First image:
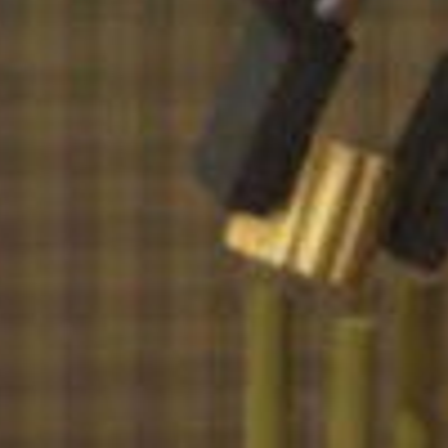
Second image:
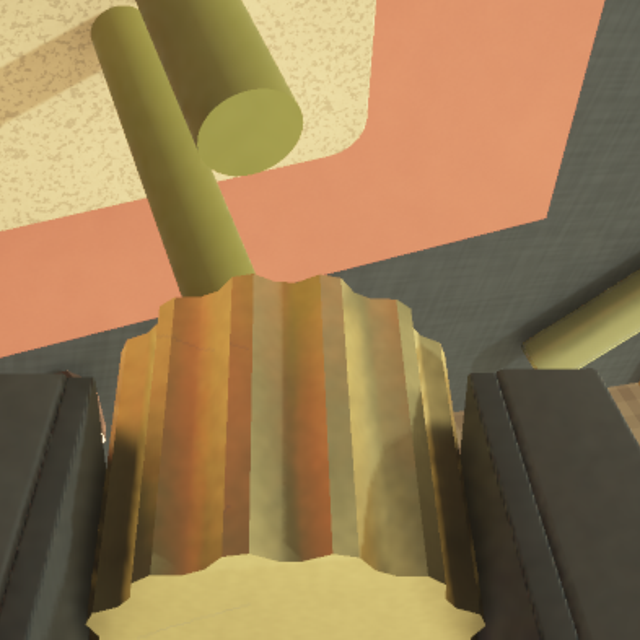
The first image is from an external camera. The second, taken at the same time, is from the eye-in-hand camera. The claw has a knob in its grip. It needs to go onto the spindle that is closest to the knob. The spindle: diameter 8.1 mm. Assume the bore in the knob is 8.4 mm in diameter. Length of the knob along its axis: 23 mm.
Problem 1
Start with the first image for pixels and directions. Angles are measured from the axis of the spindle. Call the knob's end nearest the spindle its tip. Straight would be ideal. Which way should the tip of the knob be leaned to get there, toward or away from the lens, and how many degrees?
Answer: Away from the lens, 7°
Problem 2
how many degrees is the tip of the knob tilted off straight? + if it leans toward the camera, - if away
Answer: +7°
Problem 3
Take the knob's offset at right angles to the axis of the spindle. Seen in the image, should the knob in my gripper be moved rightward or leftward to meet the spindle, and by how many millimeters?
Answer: Leftward, 4.3 mm
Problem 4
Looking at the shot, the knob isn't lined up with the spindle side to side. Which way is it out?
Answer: Right
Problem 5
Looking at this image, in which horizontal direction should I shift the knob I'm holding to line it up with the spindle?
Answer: To the left.
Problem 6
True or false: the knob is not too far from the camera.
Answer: True
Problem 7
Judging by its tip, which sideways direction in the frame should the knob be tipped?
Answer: Right
